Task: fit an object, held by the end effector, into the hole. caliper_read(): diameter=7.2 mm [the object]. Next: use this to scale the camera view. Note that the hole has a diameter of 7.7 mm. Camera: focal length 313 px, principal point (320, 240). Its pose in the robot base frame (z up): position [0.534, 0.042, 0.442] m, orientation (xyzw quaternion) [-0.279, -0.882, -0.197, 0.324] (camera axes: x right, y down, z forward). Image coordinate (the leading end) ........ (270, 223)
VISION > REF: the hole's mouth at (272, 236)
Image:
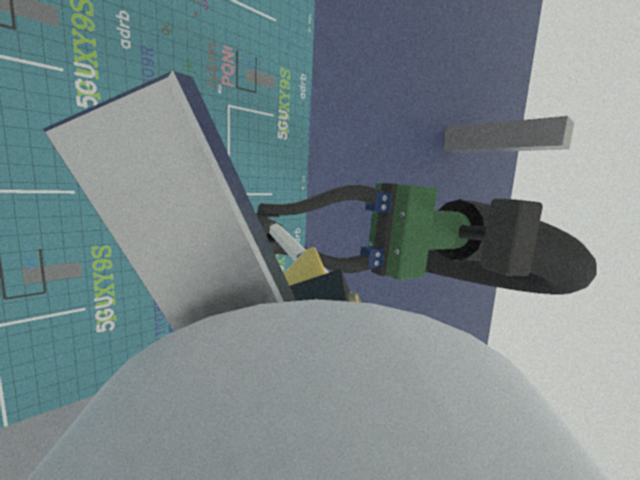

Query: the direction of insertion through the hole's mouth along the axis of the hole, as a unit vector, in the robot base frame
[-0.29, 0.19, -0.94]

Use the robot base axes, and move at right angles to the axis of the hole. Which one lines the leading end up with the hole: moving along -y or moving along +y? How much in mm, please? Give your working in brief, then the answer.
Move right ≈ 5.0 mm, along [-0.81, 0.47, 0.35]
Move toward the bottom of the picture ≈ 10.7 mm, along [0.51, 0.86, 0.02]
y: 5.0 × 0.47 + 10.7 × 0.86 = 11.6 mm
Answer: +y, 11.6 mm

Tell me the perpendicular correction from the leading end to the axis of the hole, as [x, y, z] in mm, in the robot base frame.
[1.4, 11.6, 1.9]

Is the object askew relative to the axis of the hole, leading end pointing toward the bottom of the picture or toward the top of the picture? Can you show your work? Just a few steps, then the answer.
Leading end at (270, 223)
50 mm back along its center line: (297, 252)
If it were straight, that would be at (297, 240)
The difference has a component of 12.0 px toward the bottom of the picture
At about 2.22 px/mm, that's 12.0 / 2.22 = 5.4 mm
Its back end leans asin(5.4 / 50) = 6° that way, so its leading end points toward the top of the picture
Answer: Up

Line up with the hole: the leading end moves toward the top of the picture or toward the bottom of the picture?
Down

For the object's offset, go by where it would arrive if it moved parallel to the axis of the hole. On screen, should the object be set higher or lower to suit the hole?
lower

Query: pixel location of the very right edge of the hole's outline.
(278, 236)

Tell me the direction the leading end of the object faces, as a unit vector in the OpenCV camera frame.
[-0.38, -0.29, 0.88]

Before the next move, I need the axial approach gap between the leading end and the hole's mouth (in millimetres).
15.3 mm
